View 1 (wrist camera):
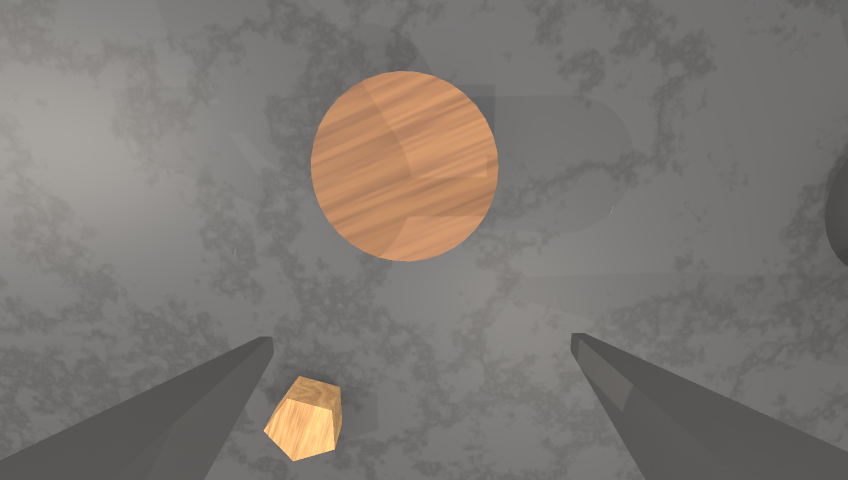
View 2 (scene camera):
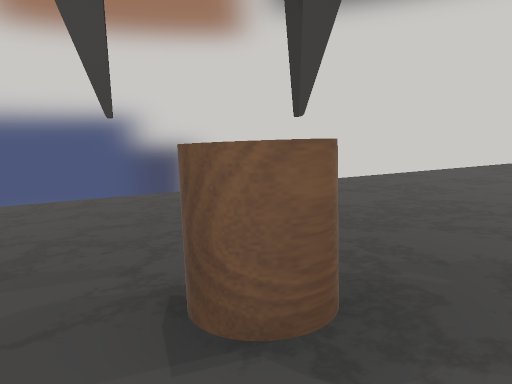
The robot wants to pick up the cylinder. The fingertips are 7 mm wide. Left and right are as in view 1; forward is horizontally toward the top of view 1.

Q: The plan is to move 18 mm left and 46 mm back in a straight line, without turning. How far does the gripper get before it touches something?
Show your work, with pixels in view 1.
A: Path of the gripper's tip: [422, 342] to [374, 455]
Height above the table: 84 mm to 84 mm
Nothing is in the way.
Answer: All the way
